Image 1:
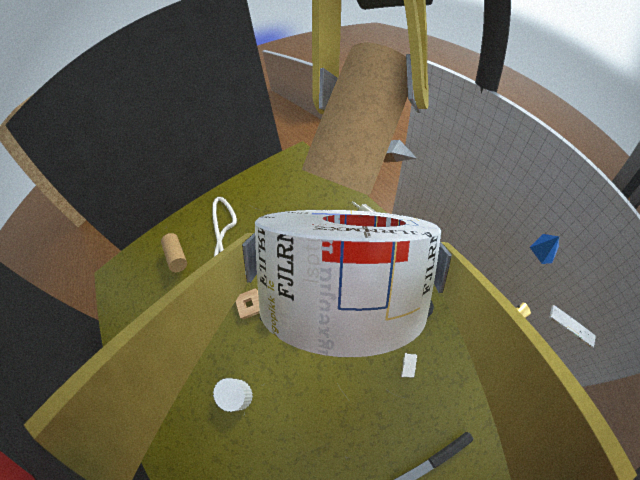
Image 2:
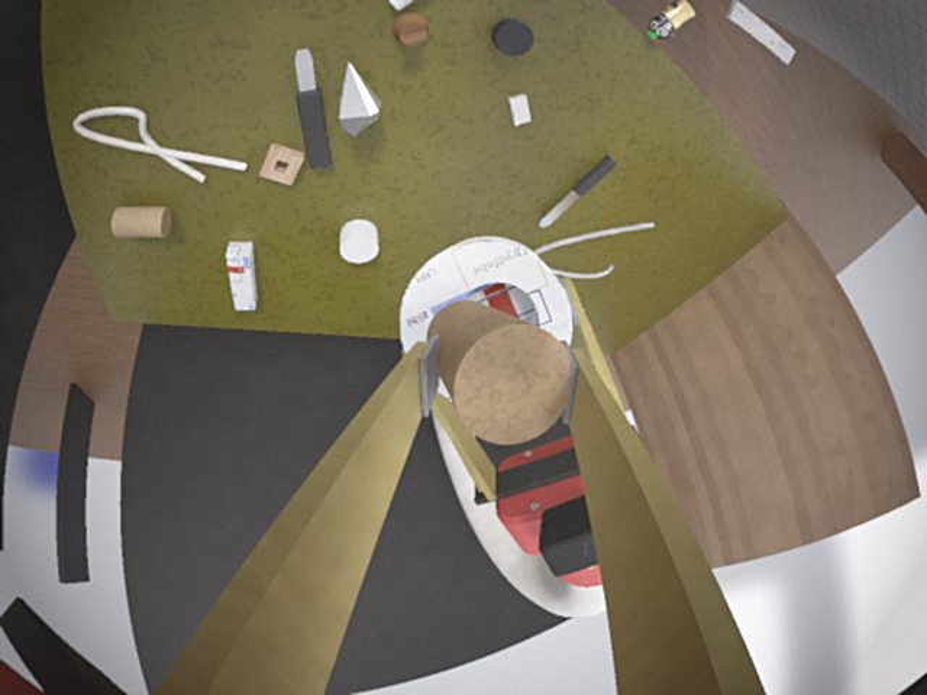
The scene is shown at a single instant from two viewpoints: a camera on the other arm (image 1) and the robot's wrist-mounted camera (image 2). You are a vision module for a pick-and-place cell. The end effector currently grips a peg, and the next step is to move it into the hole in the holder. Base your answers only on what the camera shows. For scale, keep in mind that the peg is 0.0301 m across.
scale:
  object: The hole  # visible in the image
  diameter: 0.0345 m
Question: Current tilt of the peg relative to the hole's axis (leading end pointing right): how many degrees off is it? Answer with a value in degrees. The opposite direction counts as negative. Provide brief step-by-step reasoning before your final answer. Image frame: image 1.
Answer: Leading end at (335, 181)
50 mm back along its center line: (377, 77)
If it were straight, that would be at (338, 70)
The difference has a component of 38.9 px right
At about 2.34 px/mm, that's 38.9 / 2.34 = 16.6 mm
Its back end leans asin(16.6 / 50) = 19° that way, so its leading end points left
Answer: -19
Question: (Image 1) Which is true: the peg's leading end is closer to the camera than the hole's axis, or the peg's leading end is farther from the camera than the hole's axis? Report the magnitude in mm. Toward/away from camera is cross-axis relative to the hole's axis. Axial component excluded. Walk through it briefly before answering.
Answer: Image 1: leading end at (335, 181), hole at (364, 219)
Image 2: leading end at (465, 339), hole at (498, 322)
Let g be the gap along the axis, d the offset away from image 1's camera, and s the offset to the right in image 1
s ≈ -12.3 mm
In image 1 it looks 15.1 mm out along the axis: 0.99 g + 0.13 d + 0.01 s = 15.1
In image 2 it looks 7.1 mm out along the axis: 0.28 g - 0.86 d - 0.43 s = 7.1
Solving: g = 15.0 mm, d = 2.8 mm
Answer: 2.8 mm farther
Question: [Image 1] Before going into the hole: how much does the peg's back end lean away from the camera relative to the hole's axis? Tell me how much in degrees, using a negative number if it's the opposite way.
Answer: -1
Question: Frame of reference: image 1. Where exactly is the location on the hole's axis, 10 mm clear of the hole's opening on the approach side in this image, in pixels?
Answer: (365, 195)
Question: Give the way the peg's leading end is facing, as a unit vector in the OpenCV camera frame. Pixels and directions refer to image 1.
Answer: [-0.35, 0.90, 0.26]
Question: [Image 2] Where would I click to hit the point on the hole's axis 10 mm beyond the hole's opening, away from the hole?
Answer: (497, 329)
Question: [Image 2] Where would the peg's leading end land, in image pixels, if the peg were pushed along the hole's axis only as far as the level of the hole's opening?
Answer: (468, 327)
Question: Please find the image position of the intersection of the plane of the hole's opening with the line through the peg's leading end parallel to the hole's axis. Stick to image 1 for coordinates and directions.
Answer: (334, 217)
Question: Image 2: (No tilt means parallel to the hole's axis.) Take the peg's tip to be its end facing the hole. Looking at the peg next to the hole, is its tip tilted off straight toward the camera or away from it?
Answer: Its tip is tilted off away from the camera.
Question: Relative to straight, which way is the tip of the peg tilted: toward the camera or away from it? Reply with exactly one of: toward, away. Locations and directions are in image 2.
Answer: away
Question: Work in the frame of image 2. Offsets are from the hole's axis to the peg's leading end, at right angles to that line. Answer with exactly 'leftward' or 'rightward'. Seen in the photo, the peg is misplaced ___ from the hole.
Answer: leftward
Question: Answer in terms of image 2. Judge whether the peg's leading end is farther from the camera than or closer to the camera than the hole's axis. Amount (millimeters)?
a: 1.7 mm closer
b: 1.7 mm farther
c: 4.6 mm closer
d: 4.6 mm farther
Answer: d
